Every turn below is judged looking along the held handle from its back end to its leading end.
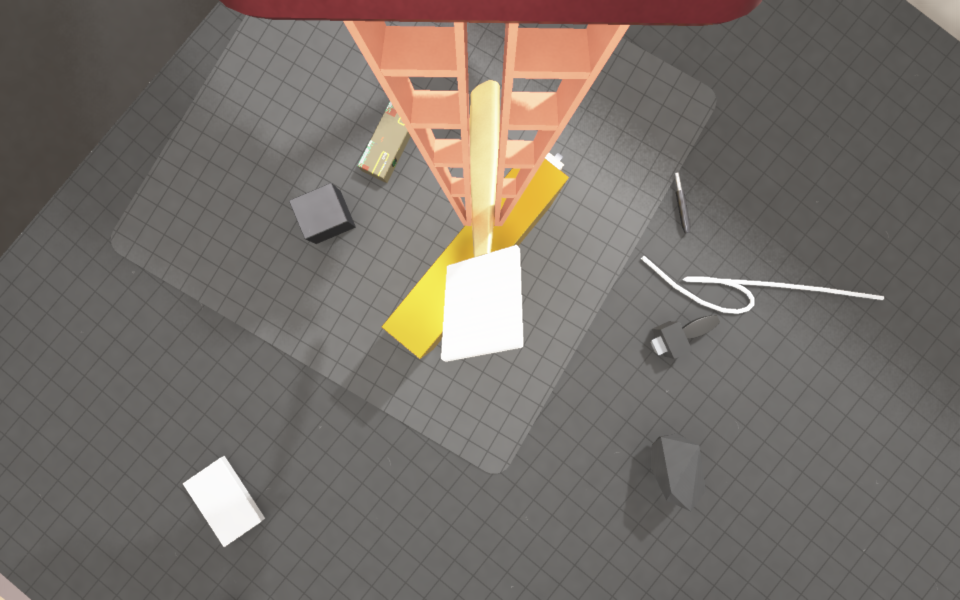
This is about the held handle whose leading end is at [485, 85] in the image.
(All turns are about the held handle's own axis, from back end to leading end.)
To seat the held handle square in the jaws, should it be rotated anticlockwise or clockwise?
clockwise
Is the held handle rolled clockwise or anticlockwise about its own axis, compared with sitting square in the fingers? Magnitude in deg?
anticlockwise, 29°
